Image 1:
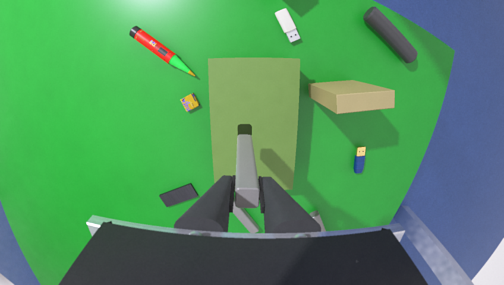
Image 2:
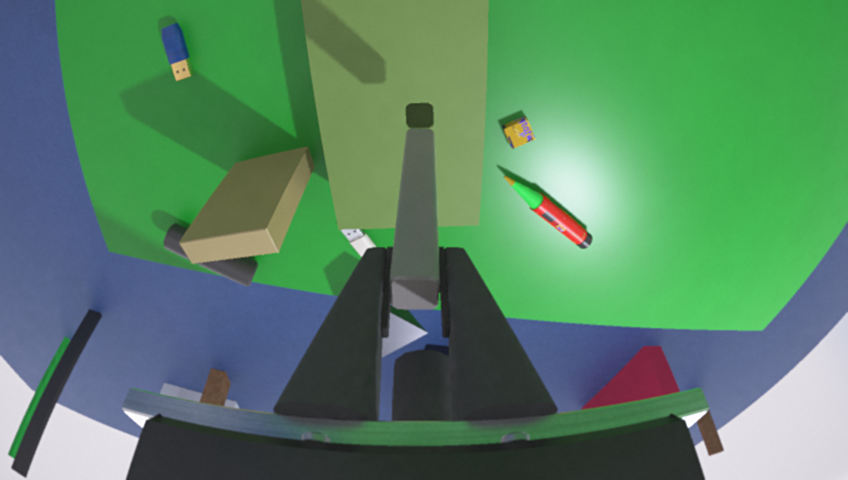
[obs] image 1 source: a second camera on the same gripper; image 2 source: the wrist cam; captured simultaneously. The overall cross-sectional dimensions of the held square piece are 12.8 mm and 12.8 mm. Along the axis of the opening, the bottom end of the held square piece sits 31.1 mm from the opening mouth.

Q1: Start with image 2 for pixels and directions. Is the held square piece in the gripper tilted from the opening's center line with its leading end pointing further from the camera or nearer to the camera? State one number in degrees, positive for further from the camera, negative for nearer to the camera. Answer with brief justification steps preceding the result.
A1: Leading end at x=420, y=141
50 mm back along its center line: x=417, y=204
If it were straight, that would be at x=421, y=203
The difference has a component of 1.3 px further from the camera
At about 2.43 px/mm, that's 1.3 / 2.43 = 0.5 mm
Its back end leans asin(0.5 / 50) = 1° that way, so its leading end points nearer to the camera
Final answer: -1
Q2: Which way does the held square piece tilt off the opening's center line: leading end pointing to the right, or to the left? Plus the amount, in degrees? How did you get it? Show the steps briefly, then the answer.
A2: Leading end at x=420, y=141
50 mm back along its center line: x=417, y=204
If it were straight, that would be at x=421, y=203
The difference has a component of 3.8 px to the left
At about 2.94 px/mm, that's 3.8 / 2.94 = 1.3 mm
Its back end leans asin(1.3 / 50) = 1° that way, so its leading end points to the right
Final answer: Right, 1 degree
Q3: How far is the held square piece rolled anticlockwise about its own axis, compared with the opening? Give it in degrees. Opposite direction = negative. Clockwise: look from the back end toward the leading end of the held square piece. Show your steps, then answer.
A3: Across its leading end, its midline runs from x=407, y=141 to x=433, y=141
Matched to the opening, that would run from x=407, y=141 to x=433, y=140
So it's rolled about 2° clockwise
Final answer: -2
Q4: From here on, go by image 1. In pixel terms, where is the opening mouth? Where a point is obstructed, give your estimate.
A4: x=244, y=131
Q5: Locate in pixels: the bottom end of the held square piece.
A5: x=244, y=141
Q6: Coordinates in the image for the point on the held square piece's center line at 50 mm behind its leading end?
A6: x=245, y=165
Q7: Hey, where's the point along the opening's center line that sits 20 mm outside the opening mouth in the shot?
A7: x=244, y=137
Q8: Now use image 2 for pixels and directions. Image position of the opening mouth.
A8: x=419, y=115
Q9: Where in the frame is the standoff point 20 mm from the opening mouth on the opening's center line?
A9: x=419, y=130
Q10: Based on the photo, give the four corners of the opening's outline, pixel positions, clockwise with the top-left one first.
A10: x=404, y=103, x=433, y=102, x=433, y=128, x=406, y=129
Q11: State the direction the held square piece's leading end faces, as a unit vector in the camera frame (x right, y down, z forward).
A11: [0.03, -0.63, 0.77]
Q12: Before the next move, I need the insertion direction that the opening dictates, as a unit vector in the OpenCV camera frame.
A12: [0.00, -0.62, 0.78]
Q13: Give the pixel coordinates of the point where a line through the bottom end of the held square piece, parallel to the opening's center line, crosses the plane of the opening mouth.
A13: x=419, y=116
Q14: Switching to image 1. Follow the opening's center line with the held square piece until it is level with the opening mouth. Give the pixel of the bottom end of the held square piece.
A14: x=244, y=130
